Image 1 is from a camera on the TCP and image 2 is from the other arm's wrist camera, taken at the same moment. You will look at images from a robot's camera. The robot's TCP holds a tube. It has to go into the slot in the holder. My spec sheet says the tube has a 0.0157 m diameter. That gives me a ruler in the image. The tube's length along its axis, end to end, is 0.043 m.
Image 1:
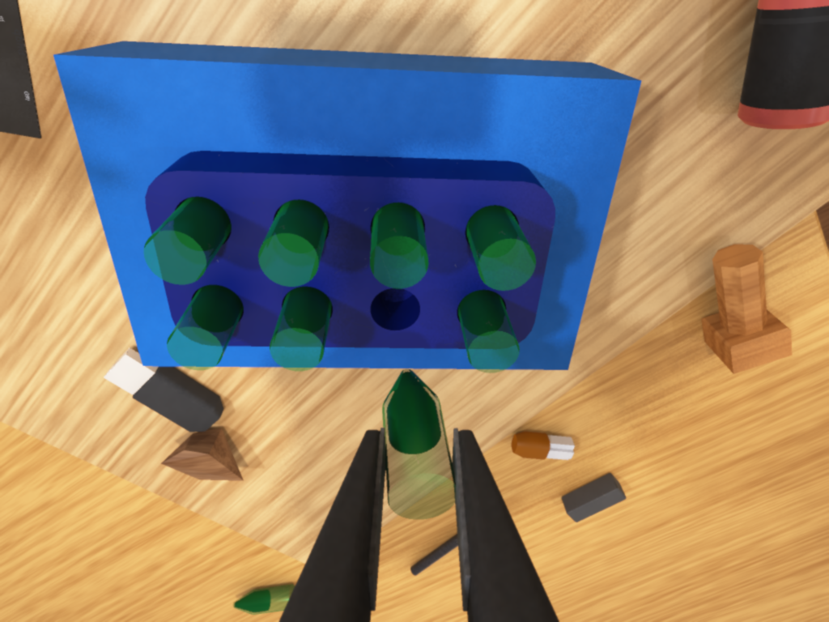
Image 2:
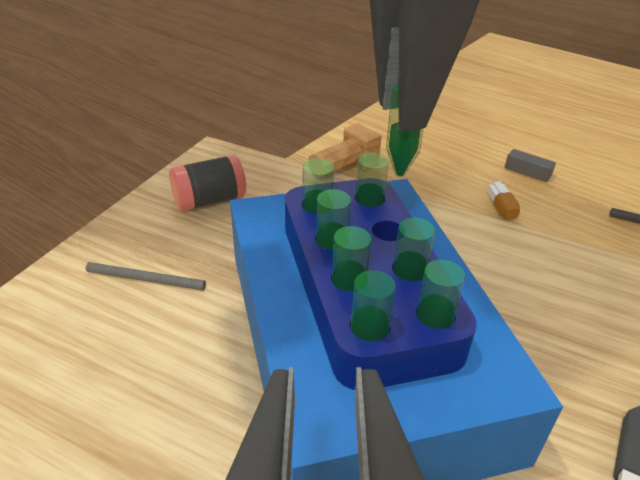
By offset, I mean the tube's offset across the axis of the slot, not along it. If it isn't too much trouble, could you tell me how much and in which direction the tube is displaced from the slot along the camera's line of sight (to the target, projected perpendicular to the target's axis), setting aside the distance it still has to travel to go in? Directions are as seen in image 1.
4 mm away from the camera
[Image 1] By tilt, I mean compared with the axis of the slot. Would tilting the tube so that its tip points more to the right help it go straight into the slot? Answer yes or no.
yes
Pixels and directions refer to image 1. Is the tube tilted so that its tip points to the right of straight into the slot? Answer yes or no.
no
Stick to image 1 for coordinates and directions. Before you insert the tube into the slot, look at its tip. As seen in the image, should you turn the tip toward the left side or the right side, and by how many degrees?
The right side, 2.9 degrees
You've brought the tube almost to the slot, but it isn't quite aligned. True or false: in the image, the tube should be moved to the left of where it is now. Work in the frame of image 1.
True
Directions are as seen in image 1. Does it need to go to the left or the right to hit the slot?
left
